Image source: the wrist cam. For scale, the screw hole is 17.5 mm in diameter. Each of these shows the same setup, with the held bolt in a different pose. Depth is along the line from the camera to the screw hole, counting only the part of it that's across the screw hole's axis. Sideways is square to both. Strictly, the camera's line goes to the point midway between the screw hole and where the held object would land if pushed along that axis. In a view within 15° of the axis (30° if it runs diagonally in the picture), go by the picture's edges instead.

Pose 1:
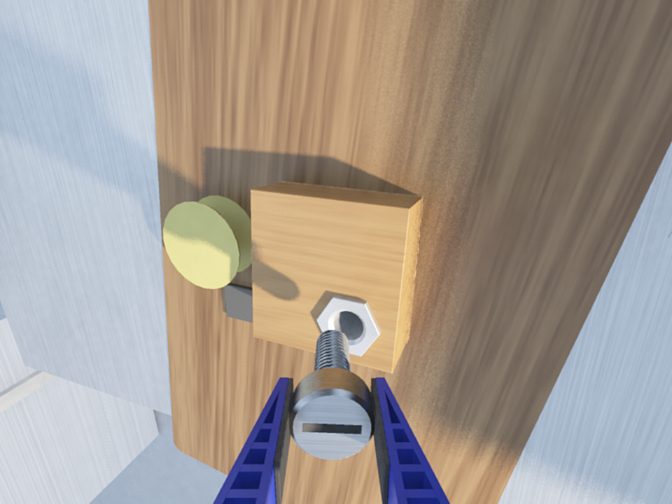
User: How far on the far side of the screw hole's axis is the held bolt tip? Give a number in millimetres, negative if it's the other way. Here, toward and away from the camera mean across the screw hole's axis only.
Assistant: -1.8
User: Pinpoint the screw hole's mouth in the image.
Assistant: (346, 327)
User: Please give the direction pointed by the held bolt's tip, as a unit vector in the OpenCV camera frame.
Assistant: [0.00, -0.30, 0.95]

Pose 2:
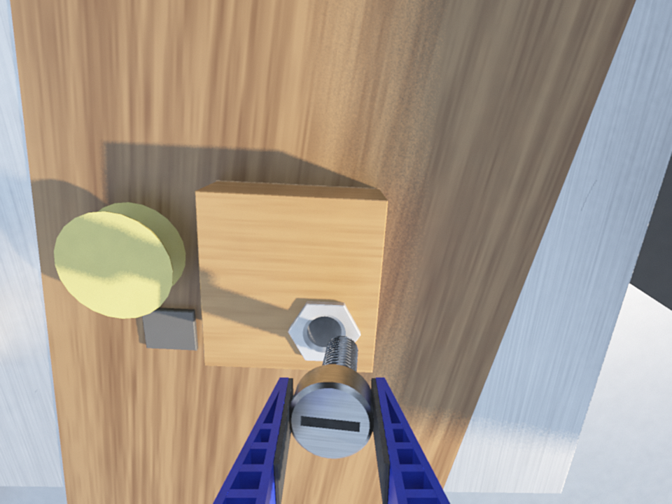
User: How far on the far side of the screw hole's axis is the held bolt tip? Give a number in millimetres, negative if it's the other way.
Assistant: 5.9
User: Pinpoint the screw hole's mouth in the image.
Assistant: (324, 333)
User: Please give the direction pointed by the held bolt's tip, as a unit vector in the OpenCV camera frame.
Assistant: [0.10, -0.21, 0.97]

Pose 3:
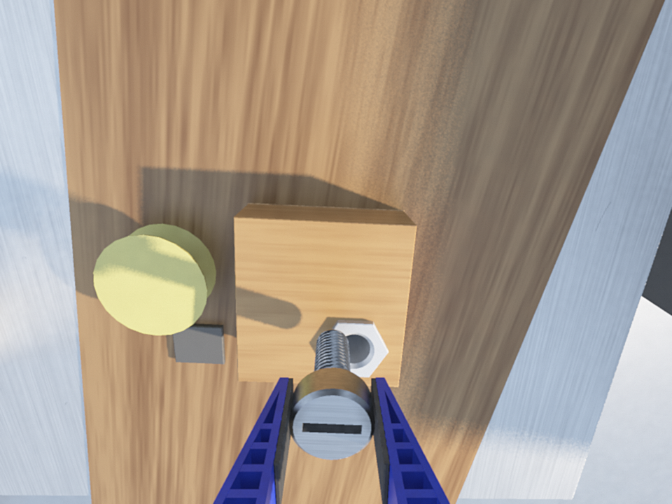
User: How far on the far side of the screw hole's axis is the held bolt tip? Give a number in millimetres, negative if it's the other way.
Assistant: -11.4
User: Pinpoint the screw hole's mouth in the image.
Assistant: (353, 351)
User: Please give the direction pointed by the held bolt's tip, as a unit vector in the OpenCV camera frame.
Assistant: [0.00, -0.30, 0.95]

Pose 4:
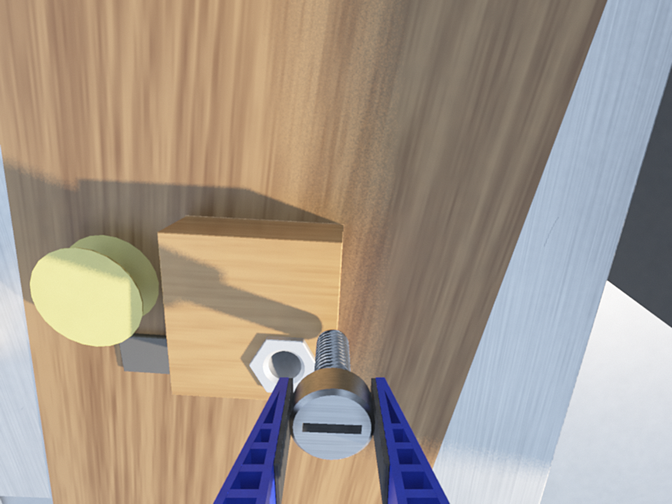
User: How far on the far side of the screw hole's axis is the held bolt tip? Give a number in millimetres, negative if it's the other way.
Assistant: -21.3
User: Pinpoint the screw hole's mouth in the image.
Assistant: (284, 367)
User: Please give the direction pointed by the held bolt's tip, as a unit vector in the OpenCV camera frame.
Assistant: [0.00, -0.30, 0.95]

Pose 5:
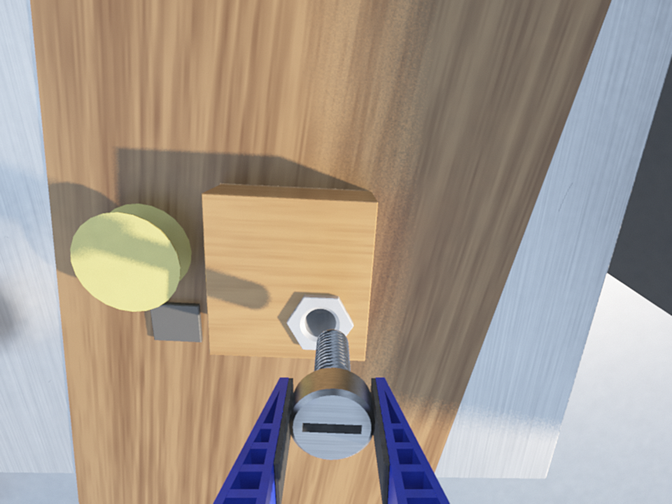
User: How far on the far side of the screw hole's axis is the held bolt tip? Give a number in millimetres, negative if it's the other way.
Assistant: -1.6
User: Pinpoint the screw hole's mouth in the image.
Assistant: (320, 324)
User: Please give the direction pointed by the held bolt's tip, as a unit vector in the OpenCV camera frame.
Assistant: [0.00, -0.30, 0.95]

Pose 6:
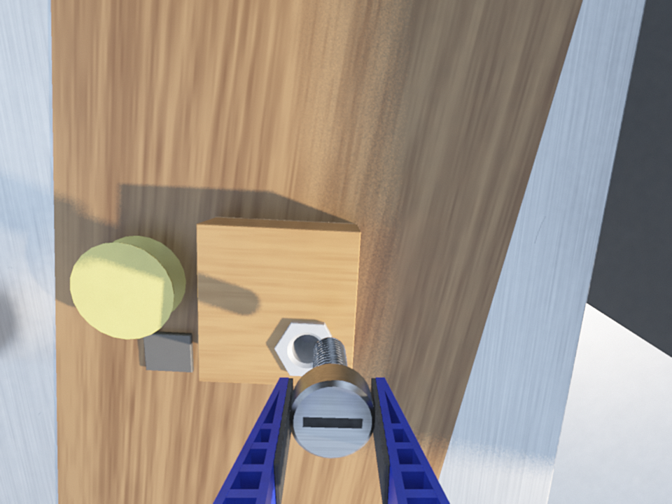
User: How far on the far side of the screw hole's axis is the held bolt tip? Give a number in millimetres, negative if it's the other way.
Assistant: -12.1
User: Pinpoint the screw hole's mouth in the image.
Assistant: (306, 350)
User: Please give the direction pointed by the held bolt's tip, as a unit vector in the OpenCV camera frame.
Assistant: [-0.03, -0.18, 0.98]
